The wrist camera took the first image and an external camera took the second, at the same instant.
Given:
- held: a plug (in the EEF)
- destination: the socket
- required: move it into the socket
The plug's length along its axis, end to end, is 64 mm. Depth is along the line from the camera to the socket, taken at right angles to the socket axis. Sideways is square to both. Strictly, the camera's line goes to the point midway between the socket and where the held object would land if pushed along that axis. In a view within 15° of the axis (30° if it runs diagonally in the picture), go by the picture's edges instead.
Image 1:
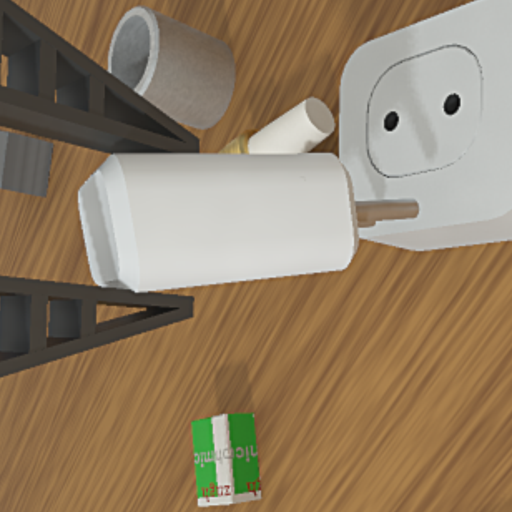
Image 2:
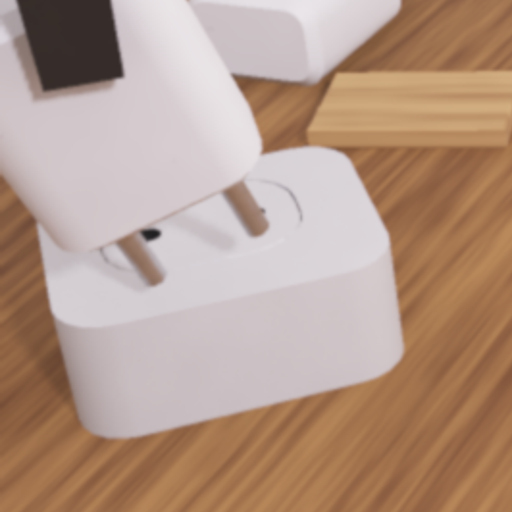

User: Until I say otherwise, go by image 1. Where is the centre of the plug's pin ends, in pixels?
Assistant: [393, 213]
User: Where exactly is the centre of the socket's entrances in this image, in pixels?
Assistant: [420, 113]
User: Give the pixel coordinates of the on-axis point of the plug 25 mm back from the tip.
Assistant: [293, 219]
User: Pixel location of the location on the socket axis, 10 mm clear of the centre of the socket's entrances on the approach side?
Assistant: [393, 99]
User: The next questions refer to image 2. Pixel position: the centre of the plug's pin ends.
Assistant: [207, 254]
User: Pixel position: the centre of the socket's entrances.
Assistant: [200, 224]
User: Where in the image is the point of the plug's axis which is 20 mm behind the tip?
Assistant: [154, 174]
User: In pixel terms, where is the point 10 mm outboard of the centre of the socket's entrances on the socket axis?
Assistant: [190, 176]
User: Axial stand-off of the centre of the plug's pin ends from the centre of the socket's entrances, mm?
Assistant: 7.9 mm
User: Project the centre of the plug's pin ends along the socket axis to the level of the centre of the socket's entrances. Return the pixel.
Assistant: [215, 294]
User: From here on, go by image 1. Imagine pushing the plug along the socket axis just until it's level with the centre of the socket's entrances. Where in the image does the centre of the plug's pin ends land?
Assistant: [414, 219]
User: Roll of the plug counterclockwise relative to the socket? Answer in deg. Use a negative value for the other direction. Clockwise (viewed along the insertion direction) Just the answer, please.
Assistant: -2
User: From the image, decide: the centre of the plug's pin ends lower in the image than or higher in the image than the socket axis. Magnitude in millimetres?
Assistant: 23.9 mm lower
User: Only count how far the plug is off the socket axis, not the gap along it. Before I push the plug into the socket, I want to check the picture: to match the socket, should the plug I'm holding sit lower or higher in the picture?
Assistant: higher
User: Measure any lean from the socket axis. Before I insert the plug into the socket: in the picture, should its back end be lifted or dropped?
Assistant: Lifted
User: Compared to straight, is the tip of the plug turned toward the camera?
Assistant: Yes
